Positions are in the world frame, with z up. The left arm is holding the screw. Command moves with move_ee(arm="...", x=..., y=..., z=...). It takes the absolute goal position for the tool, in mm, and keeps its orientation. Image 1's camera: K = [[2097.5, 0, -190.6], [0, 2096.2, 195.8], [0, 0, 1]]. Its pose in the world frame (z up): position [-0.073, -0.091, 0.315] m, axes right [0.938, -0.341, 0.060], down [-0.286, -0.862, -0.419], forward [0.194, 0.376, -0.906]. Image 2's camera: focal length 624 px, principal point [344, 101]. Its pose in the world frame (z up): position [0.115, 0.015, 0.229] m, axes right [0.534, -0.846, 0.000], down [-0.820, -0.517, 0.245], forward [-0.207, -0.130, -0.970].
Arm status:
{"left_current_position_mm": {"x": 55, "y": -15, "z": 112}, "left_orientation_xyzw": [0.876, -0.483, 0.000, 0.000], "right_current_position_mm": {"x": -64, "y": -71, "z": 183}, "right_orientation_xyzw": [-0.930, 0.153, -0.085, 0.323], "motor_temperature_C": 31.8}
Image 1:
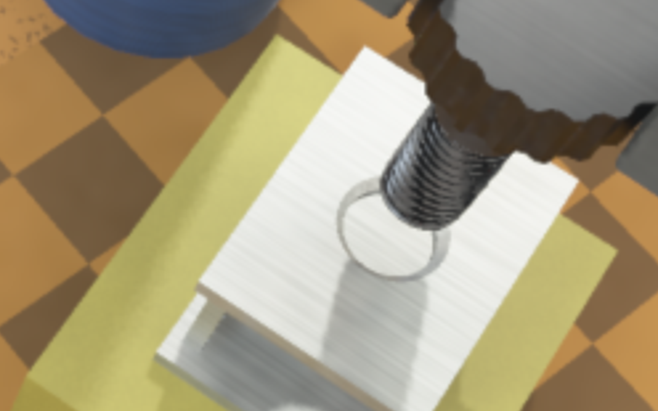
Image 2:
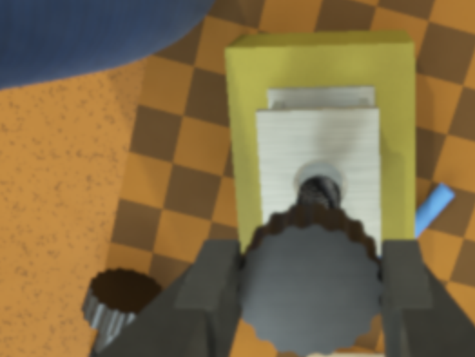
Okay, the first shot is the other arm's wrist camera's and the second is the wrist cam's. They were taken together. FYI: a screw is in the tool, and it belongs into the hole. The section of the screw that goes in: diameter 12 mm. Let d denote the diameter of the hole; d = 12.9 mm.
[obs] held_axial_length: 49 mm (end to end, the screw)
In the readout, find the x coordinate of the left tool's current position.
55 mm
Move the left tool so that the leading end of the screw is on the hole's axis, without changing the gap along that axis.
move_ee(arm="left", x=54, y=-16, z=112)
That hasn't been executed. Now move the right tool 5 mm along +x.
move_ee(arm="right", x=-59, y=-71, z=183)
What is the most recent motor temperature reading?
31.8 C
